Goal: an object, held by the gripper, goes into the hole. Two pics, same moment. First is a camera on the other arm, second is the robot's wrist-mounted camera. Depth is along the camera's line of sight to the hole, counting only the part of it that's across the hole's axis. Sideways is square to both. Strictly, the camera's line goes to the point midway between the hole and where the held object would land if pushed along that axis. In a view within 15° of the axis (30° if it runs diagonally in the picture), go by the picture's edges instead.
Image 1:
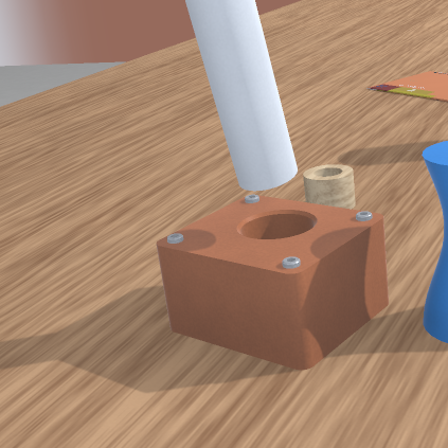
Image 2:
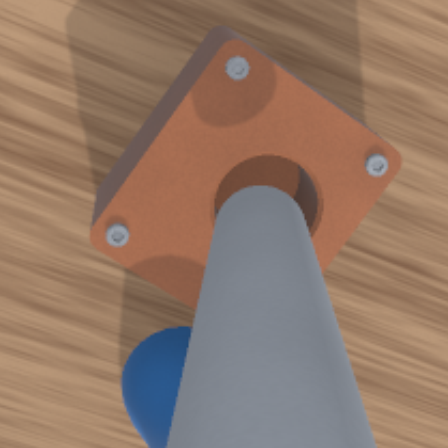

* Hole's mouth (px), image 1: (276, 223)
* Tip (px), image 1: (268, 176)
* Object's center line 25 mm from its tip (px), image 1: (247, 101)
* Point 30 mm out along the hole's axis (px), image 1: (266, 133)
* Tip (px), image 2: (260, 230)
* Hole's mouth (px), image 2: (267, 207)
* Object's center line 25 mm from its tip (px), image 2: (261, 261)
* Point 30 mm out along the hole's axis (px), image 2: (291, 256)
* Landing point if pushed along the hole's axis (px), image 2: (249, 204)
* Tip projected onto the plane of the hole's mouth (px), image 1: (273, 228)
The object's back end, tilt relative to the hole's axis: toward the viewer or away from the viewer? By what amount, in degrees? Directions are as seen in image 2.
Toward, 10°
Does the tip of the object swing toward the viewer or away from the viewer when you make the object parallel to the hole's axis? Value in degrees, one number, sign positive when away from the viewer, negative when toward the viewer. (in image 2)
-10
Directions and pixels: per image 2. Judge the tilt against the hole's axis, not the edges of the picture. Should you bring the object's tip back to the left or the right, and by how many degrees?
The left, 4°
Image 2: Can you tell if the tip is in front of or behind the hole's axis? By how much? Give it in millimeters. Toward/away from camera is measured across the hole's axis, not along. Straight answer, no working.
In front, 2.4 mm
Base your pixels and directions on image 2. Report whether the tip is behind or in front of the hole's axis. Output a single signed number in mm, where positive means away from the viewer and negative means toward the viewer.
-2.4
